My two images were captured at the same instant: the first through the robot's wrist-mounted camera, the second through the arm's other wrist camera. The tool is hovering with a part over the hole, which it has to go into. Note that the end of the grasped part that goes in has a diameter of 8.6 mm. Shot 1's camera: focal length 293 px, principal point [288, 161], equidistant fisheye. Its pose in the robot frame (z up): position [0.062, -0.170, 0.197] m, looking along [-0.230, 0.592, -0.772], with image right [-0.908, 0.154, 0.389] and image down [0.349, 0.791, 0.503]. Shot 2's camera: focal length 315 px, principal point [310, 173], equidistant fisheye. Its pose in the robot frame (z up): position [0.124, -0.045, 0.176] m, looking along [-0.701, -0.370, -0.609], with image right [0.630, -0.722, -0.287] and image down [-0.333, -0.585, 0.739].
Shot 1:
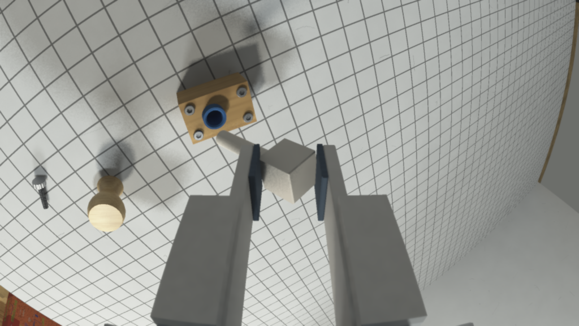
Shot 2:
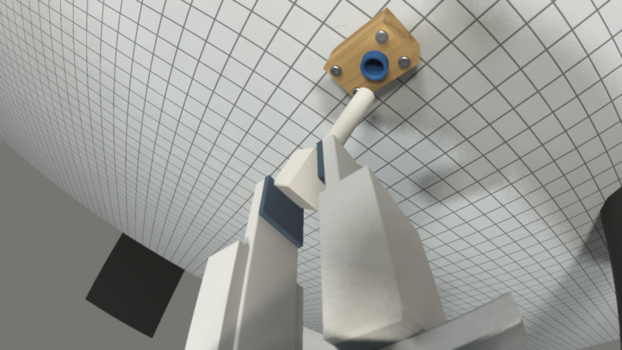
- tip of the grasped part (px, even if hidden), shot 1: [221, 137]
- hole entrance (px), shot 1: [215, 118]
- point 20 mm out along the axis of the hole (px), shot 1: [221, 132]
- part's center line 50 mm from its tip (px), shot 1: [289, 170]
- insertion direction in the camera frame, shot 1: [-0.39, -0.50, 0.77]
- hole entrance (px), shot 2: [373, 68]
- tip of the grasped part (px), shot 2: [367, 93]
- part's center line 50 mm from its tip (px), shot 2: [307, 180]
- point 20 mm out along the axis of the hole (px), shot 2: [368, 89]
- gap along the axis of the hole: 24.9 mm
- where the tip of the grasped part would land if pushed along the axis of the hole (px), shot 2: [374, 66]
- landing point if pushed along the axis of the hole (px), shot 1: [213, 119]
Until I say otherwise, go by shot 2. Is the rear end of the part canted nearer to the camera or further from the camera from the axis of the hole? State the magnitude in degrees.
further, 19 degrees
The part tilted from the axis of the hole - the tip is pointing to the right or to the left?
right
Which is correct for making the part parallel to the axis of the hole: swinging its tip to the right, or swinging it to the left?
left
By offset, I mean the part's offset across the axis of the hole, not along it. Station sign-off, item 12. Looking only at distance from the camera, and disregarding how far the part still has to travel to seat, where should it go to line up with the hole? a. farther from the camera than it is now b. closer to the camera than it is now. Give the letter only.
a
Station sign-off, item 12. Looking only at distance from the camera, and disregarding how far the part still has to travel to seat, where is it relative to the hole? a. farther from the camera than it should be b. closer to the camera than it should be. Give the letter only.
b
